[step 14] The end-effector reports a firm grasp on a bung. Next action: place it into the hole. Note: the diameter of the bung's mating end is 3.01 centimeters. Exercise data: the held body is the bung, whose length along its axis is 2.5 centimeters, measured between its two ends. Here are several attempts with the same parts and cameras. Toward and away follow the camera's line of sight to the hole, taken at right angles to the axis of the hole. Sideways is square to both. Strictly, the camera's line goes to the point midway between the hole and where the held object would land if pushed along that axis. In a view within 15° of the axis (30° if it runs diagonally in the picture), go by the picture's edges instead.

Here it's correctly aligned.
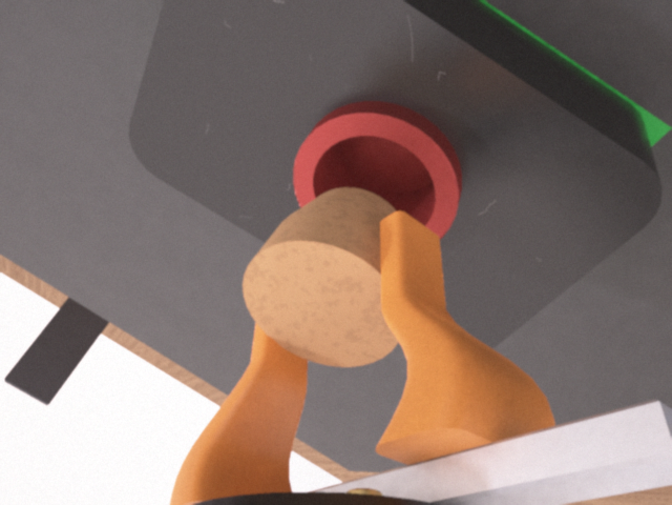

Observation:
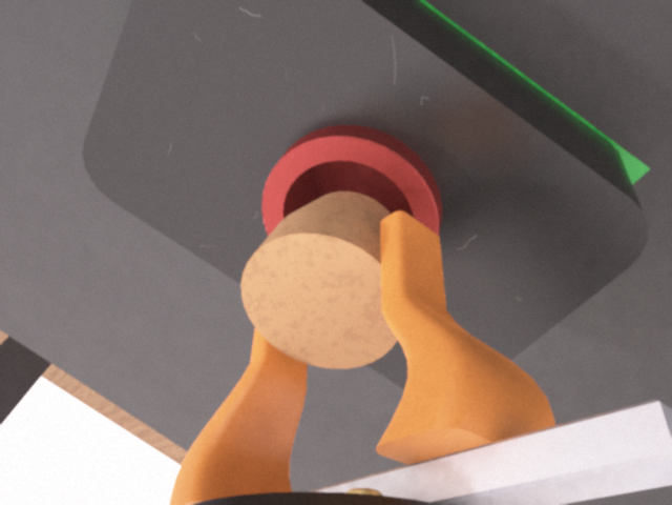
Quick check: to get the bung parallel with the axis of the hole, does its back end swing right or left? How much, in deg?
0°
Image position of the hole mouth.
(347, 223)
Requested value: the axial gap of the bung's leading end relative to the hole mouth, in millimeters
2.9

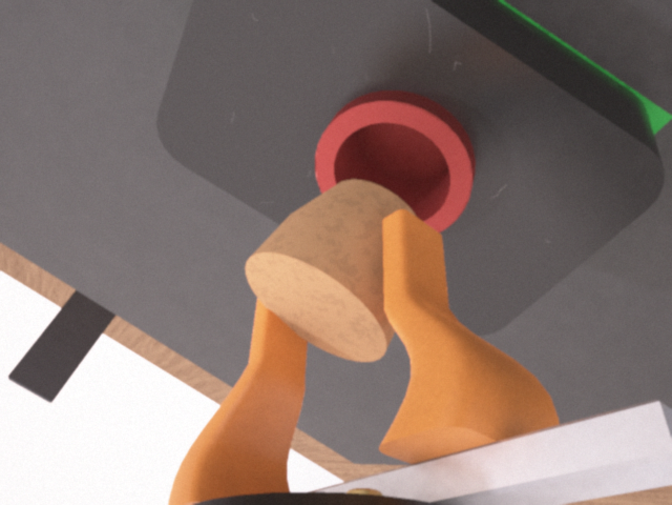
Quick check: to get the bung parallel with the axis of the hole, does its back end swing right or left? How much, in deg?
10° right
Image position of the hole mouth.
(390, 177)
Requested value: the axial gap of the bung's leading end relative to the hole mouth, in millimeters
27.5

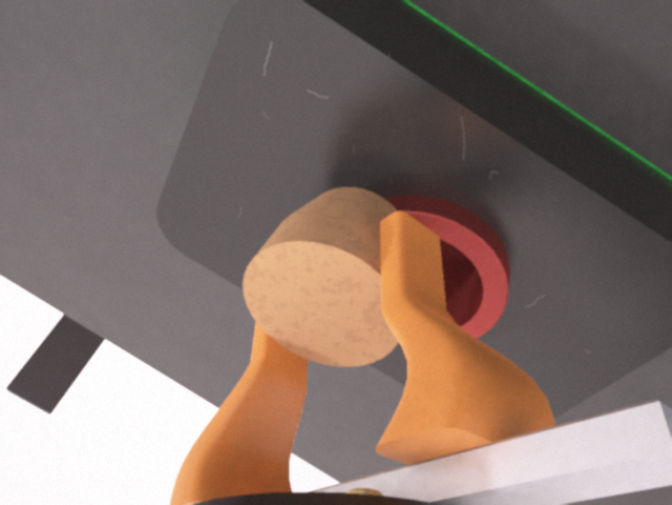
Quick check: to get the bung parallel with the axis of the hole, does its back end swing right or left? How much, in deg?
0°
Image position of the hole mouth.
(415, 286)
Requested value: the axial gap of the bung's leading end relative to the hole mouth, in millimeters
0.9

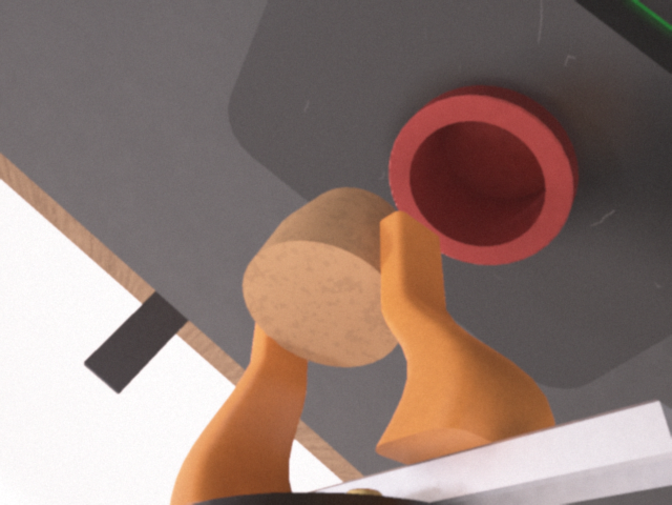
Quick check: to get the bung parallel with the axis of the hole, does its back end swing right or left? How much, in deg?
11° left
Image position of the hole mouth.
(473, 187)
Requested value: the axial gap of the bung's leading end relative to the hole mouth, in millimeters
17.2

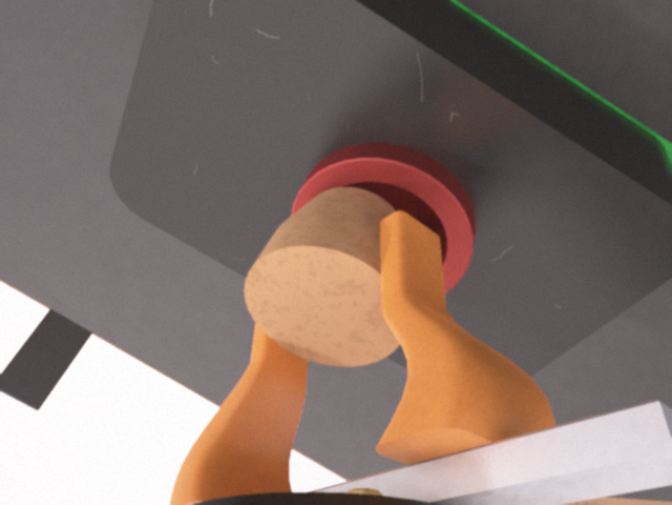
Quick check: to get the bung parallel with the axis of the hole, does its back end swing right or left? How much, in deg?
1° left
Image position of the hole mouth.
(378, 240)
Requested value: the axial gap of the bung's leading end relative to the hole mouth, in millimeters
0.4

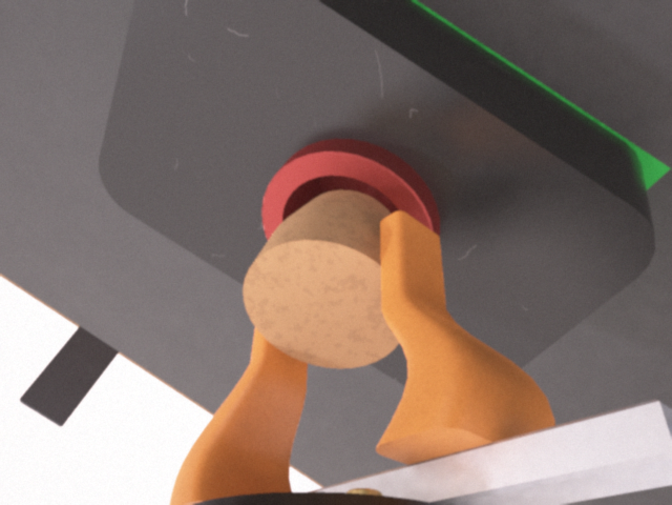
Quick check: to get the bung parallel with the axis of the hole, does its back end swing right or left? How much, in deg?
6° left
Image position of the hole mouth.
(344, 235)
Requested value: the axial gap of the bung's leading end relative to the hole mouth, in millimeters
1.5

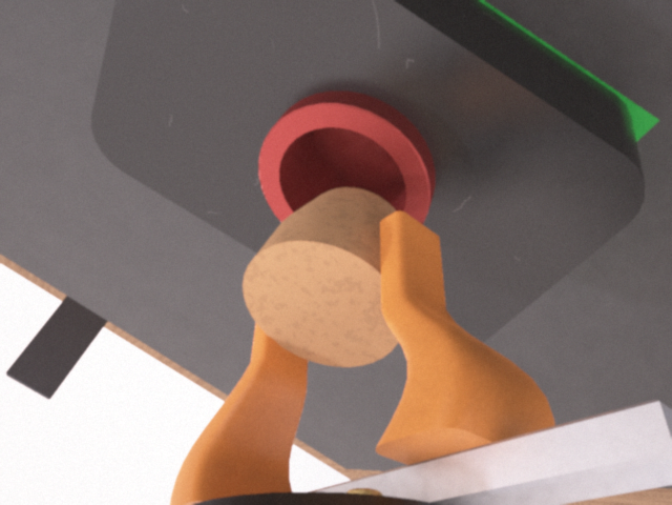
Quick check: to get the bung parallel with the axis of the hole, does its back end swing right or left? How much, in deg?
0°
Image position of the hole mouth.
(340, 188)
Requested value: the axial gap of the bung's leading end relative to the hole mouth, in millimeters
8.9
